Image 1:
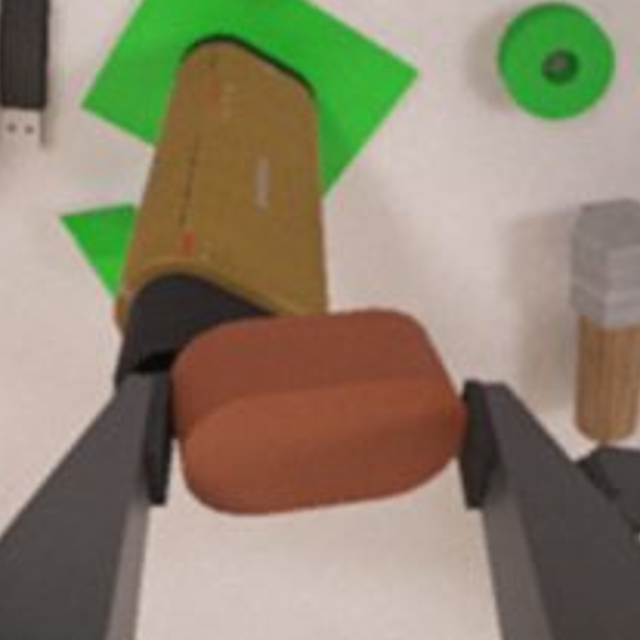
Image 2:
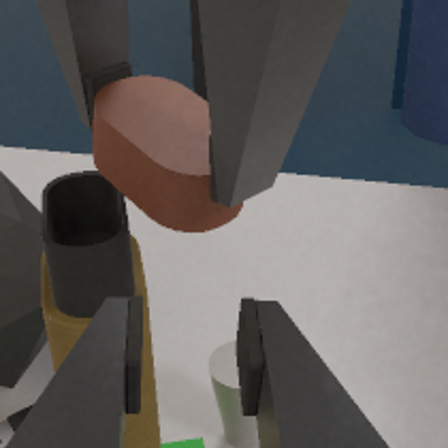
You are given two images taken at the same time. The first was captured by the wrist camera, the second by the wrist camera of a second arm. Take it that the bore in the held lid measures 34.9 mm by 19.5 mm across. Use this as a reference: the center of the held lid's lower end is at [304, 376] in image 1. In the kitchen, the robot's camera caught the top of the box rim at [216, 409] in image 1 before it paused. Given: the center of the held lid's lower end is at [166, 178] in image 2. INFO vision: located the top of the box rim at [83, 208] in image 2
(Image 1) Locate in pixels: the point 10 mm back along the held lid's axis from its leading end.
[319, 425]

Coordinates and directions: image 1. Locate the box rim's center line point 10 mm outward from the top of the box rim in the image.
[212, 455]

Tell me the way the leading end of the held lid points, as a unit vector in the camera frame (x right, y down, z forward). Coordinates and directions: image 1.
[-0.20, -0.54, 0.82]

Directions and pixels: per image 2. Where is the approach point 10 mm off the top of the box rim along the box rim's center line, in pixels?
[78, 169]

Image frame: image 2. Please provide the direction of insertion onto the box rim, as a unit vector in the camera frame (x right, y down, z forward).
[0.06, 0.85, 0.52]

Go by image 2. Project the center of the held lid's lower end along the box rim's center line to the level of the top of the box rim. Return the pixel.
[168, 207]

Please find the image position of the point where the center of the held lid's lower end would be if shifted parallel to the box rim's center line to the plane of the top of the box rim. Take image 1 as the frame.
[303, 342]

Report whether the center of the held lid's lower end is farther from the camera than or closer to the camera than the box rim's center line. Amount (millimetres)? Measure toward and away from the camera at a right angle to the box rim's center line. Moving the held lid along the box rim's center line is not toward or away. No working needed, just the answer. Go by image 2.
3 mm closer

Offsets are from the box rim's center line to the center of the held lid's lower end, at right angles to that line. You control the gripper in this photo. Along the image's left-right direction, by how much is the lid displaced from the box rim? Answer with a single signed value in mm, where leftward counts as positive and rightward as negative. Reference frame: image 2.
-19 mm

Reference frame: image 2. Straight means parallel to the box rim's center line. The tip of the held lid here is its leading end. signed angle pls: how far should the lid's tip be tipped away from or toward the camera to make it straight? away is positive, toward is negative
-9.0°

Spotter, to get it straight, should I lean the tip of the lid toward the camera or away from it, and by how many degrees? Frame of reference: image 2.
Toward the camera, 9.0°

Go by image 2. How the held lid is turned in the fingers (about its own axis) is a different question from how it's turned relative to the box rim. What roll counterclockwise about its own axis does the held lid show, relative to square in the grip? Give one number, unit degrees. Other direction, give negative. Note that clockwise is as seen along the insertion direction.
0.1

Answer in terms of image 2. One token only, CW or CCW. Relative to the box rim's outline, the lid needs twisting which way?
CW

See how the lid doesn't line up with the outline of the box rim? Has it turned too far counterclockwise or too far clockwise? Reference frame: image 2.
counterclockwise

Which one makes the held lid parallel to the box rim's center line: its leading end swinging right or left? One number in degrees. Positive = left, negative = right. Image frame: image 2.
-6.5

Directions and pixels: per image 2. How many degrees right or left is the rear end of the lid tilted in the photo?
6.5° right.

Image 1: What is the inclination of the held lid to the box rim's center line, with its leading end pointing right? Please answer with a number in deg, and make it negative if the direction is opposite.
-11.0

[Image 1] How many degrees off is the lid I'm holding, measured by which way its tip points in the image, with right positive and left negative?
-11.0°
